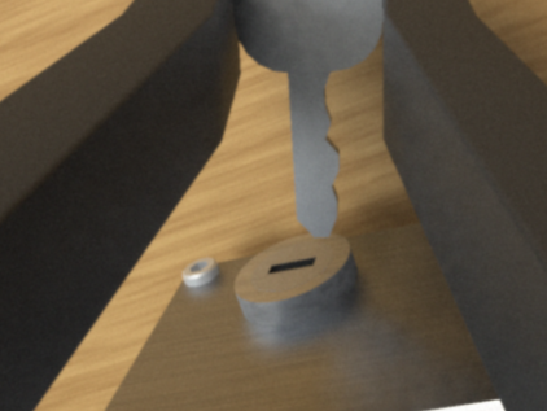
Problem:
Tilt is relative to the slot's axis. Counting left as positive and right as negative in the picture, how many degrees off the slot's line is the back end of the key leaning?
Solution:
-15°
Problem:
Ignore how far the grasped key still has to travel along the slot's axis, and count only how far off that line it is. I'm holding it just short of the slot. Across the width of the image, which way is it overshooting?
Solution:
To the right.
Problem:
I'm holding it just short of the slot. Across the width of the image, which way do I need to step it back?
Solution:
To the left.
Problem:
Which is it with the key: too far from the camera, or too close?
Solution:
Too close to the camera, 2 mm.
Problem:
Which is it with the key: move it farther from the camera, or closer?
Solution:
Move it farther from the camera, 2 mm.
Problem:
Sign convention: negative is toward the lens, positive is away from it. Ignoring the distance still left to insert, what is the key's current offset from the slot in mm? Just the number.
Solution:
-2
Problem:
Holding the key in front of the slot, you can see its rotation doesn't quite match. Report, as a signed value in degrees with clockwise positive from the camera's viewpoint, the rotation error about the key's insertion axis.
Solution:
-8 degrees
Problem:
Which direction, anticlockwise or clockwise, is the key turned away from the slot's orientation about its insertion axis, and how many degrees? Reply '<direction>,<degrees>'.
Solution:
anticlockwise,8
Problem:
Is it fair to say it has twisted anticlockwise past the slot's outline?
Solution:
Yes
